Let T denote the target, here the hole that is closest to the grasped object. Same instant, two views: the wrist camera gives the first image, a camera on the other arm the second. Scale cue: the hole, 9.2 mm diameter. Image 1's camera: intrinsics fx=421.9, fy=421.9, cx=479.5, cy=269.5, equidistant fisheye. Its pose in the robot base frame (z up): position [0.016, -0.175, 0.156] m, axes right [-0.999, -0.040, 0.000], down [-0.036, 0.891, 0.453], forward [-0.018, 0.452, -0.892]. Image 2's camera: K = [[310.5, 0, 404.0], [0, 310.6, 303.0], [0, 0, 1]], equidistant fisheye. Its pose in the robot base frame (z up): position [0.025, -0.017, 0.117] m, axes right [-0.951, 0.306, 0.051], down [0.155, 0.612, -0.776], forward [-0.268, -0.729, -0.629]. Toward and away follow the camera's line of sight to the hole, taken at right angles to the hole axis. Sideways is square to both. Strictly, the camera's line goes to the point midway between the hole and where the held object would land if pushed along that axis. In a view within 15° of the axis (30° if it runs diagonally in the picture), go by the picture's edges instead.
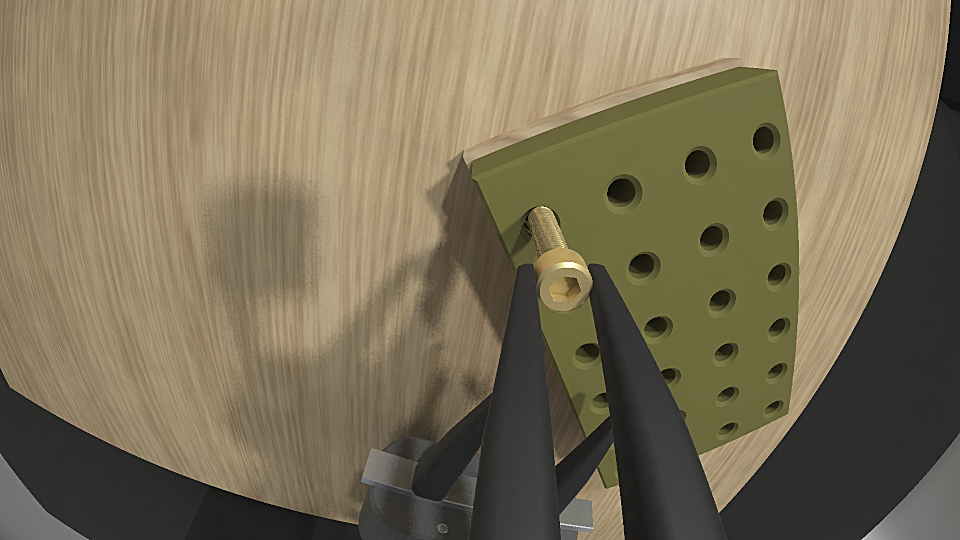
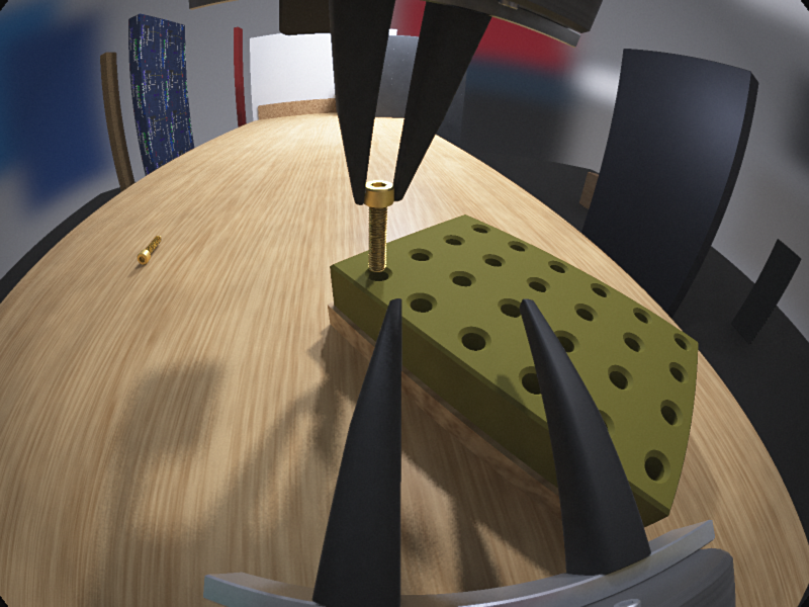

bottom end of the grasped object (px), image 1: x=541, y=218
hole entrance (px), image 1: x=539, y=226
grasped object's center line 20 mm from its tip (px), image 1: x=551, y=248
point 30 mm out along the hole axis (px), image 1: x=556, y=272
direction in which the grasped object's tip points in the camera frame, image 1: [0.00, -0.48, 0.87]
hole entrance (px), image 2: x=378, y=273
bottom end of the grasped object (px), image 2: x=377, y=267
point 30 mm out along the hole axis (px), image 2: x=379, y=211
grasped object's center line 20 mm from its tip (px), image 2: x=377, y=228
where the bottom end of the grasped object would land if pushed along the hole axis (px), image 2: x=377, y=269
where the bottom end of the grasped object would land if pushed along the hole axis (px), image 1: x=540, y=217
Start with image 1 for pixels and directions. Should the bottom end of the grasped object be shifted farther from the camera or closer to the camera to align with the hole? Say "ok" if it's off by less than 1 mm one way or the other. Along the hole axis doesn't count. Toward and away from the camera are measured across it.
farther
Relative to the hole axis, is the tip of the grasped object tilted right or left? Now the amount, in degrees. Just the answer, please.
1° right
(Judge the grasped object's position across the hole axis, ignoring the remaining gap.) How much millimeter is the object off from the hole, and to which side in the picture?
1.1 mm to the right
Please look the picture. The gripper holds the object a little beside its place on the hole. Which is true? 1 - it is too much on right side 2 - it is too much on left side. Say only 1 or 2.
1
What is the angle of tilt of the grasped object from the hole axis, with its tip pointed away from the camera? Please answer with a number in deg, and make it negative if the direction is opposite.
-2
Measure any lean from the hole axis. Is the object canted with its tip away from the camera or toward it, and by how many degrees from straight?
Tip toward the camera, 2°
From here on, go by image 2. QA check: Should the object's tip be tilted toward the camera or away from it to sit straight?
The tip should be tilted 2° toward the camera.
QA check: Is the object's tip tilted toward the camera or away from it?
The tip is tilted 2° away from the camera.
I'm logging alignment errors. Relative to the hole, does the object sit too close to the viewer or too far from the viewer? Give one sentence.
It sits too far from the viewer.
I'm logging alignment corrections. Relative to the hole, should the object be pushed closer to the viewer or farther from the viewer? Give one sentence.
It should be pushed closer to the viewer.
